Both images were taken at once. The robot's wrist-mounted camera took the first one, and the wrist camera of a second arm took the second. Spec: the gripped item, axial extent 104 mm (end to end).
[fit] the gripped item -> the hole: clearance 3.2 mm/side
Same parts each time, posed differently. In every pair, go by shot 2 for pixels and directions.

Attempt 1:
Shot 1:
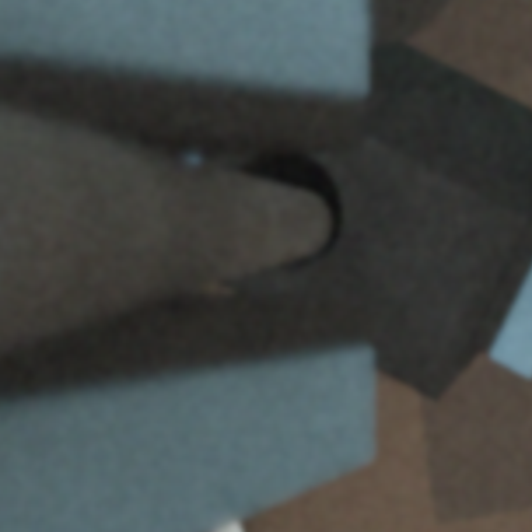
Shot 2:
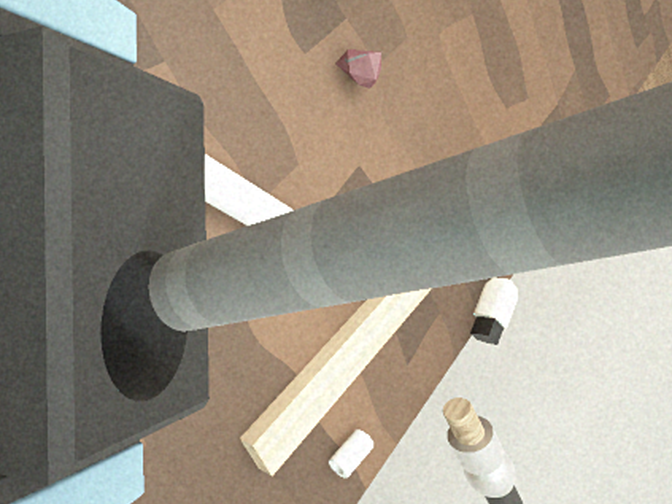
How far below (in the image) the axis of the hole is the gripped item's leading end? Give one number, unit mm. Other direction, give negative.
-3.0
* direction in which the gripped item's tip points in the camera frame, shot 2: [-0.67, 0.22, 0.71]

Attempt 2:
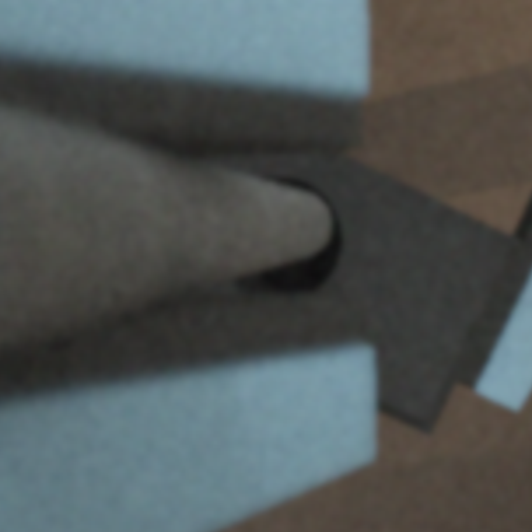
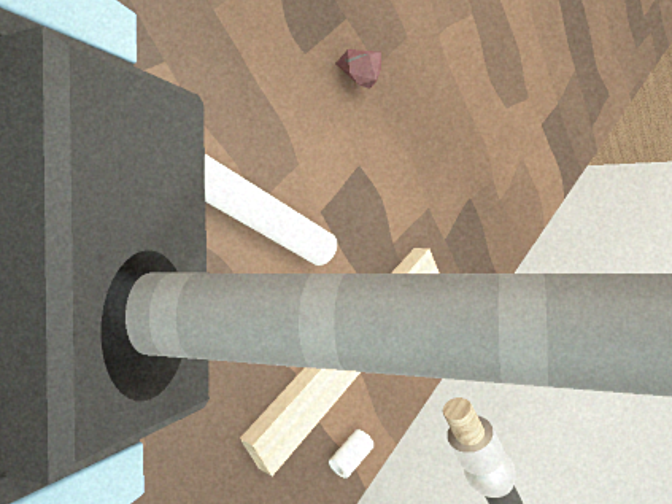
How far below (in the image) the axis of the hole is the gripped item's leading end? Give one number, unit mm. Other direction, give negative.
-0.9
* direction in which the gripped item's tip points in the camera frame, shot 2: [-0.89, 0.03, 0.46]
